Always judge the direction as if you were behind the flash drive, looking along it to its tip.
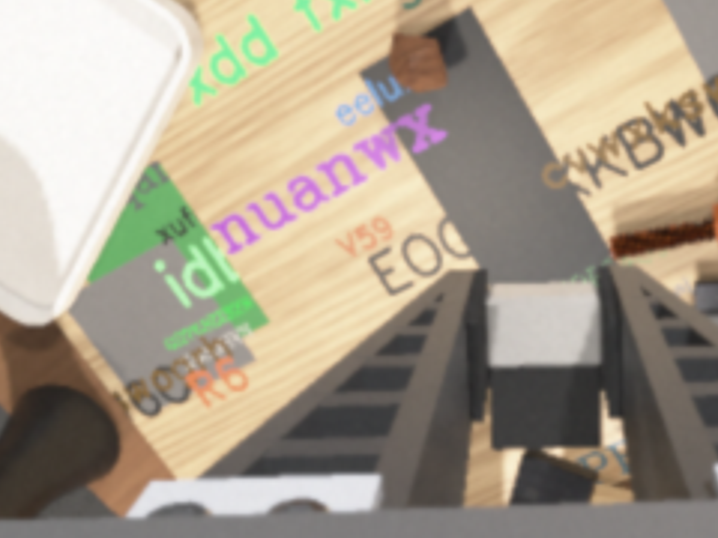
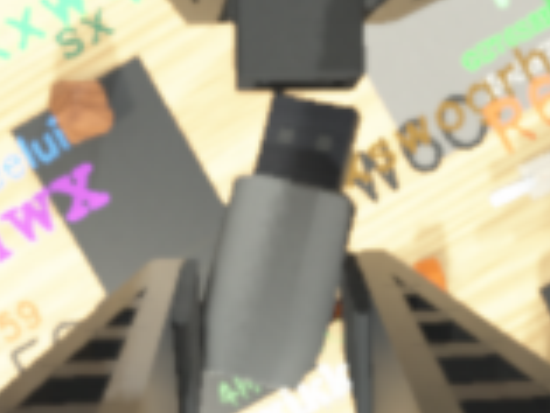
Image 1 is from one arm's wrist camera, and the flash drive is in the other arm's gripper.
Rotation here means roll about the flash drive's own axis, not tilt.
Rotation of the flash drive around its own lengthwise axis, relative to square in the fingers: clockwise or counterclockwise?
counterclockwise
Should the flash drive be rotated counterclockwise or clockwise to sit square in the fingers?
clockwise
